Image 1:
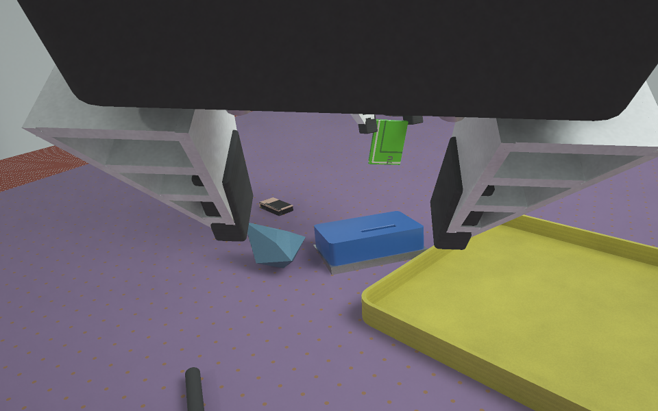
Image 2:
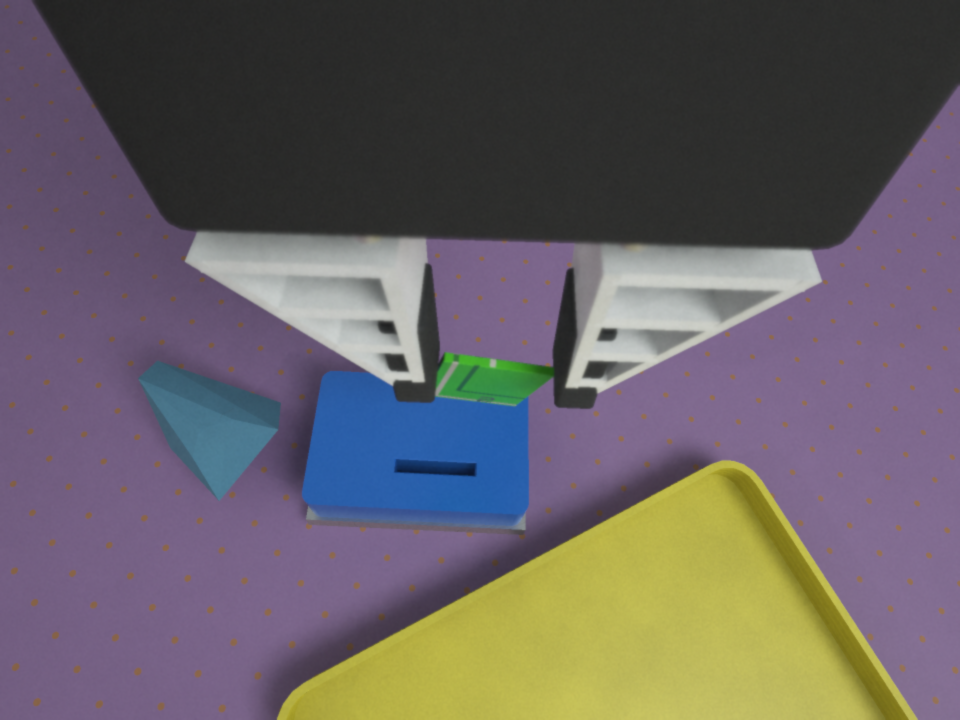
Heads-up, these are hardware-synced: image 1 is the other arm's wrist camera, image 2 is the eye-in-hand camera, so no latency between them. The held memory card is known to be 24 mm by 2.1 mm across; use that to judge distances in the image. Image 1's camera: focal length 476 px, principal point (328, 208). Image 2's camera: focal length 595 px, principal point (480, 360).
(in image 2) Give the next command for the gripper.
Tilt the held memory card's back end 9° left and 11° farther from the camera, pivoting on its leading end. Move the held memory card 9 mm left and 5 mm closer to the camera. Then push it straight in.
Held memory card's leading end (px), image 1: (384, 164)
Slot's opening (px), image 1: (378, 228)
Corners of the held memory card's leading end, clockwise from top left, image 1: (367, 163), (398, 164), (400, 165), (368, 164)
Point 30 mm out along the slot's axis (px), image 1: (376, 188)
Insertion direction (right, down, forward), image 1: [0.08, 0.96, 0.28]
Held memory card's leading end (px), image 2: (470, 397)
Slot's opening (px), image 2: (435, 467)
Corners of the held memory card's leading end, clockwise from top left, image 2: (425, 387), (515, 398), (514, 406), (424, 395)
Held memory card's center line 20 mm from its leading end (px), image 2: (487, 378)
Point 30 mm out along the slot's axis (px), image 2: (435, 434)
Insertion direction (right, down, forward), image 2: [-0.07, 0.46, 0.88]
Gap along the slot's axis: 46 mm
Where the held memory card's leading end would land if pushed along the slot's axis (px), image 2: (463, 454)
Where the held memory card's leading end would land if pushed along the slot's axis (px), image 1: (386, 224)
